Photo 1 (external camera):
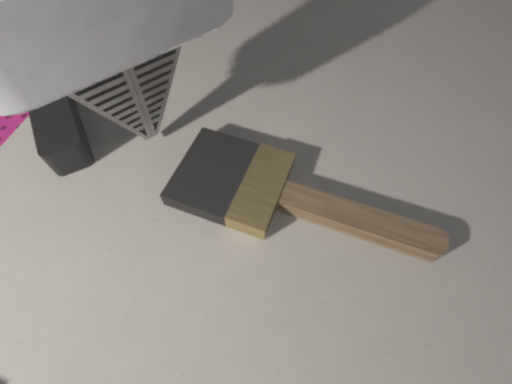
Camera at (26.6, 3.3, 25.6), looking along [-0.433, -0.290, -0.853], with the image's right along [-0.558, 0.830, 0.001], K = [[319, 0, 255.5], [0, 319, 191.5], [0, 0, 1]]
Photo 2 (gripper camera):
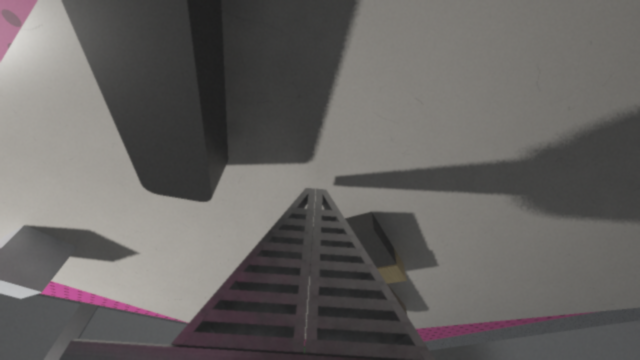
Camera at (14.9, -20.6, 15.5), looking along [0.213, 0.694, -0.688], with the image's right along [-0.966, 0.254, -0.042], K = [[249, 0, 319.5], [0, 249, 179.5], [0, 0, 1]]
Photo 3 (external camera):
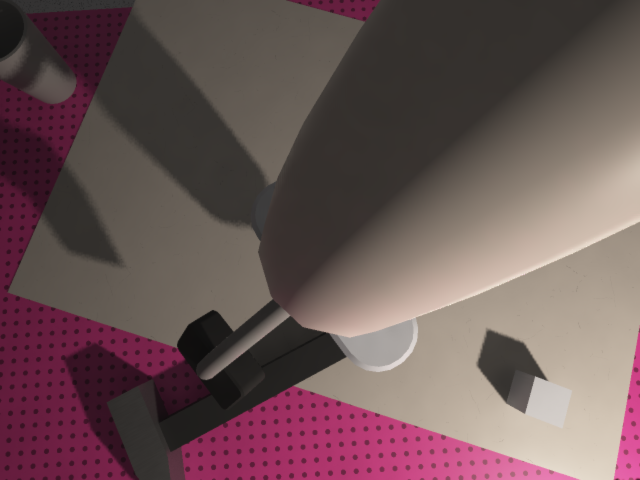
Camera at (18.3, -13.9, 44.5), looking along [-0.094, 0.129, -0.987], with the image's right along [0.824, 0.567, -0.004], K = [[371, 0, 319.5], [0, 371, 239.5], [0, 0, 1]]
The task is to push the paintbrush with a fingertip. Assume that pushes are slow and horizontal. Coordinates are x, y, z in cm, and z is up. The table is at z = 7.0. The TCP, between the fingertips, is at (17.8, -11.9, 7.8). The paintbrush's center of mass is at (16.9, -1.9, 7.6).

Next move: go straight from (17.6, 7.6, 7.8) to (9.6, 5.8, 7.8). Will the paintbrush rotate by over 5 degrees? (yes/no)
yes
